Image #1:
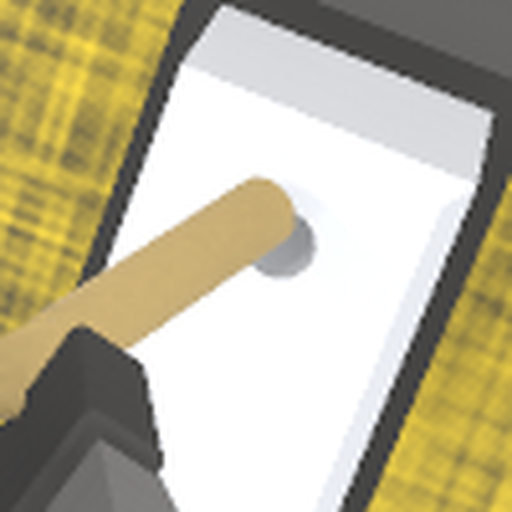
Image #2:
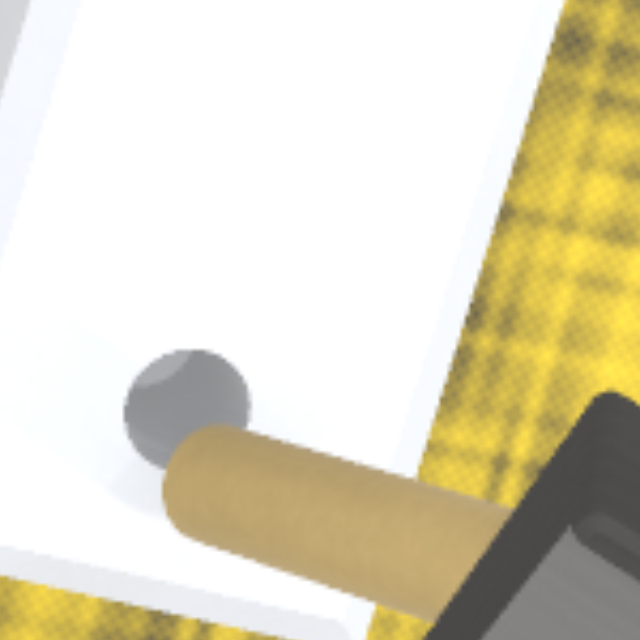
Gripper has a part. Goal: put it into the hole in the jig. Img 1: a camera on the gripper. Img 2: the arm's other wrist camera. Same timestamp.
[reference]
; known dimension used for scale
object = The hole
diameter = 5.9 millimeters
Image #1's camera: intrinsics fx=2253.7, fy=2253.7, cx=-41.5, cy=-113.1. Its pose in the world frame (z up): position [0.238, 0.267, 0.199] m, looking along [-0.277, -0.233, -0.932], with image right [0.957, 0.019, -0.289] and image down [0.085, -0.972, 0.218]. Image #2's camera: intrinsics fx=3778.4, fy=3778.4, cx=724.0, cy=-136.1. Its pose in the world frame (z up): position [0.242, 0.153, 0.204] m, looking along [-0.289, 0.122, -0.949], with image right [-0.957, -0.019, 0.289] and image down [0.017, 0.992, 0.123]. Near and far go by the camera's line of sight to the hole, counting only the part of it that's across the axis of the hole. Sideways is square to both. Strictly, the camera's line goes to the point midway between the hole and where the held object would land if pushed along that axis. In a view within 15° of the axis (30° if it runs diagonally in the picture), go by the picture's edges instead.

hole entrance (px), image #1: (278, 243)
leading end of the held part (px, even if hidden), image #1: (268, 208)
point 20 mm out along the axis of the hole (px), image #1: (233, 348)
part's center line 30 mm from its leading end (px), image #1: (36, 363)
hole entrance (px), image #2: (187, 410)
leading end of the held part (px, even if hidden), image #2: (208, 481)
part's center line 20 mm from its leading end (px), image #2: (452, 559)
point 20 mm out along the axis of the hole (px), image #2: (262, 536)
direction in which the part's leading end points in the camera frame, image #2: [-0.62, -0.04, 0.78]
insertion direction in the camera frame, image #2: [-0.29, -0.12, 0.95]
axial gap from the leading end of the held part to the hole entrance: 1 mm
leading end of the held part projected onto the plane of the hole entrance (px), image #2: (205, 475)
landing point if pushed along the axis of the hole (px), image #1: (270, 204)
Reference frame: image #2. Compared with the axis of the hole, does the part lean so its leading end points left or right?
left
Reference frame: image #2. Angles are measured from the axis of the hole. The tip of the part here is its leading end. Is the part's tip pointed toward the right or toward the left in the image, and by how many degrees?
Toward the left, 21°
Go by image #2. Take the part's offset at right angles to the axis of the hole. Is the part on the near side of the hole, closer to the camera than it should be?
No
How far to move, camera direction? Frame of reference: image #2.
3 mm toward the camera.
